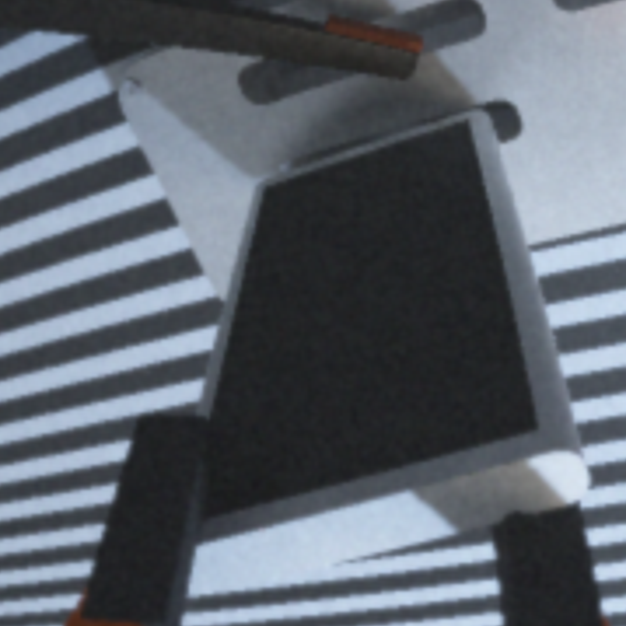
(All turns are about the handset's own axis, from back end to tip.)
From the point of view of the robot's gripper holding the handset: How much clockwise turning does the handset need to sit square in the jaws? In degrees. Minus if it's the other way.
22
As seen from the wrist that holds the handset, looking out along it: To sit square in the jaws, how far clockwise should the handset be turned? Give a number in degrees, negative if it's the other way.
22
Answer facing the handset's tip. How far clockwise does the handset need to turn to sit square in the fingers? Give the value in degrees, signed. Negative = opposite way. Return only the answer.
-22
